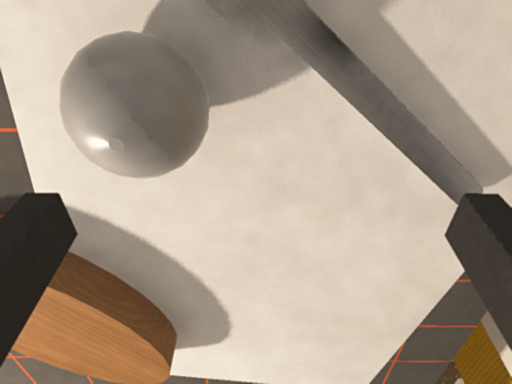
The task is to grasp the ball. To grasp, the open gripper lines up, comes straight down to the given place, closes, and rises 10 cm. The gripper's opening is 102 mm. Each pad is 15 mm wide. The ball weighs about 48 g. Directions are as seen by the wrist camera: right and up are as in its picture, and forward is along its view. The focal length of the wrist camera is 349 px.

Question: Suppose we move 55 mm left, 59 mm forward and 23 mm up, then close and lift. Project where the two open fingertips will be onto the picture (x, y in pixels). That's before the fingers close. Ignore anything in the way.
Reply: (15, 154) and (249, 154)

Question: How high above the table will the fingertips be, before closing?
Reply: 22 mm

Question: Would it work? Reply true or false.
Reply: false
